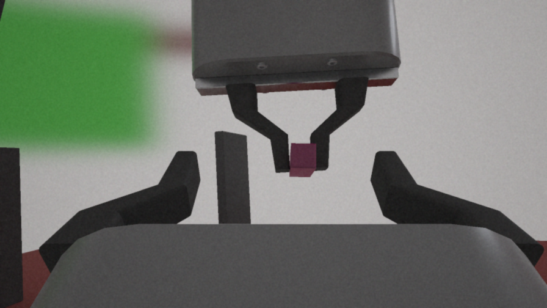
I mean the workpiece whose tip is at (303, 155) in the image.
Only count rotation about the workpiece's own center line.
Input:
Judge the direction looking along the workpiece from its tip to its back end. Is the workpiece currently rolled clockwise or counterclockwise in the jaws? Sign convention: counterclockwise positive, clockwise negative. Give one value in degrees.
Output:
-4
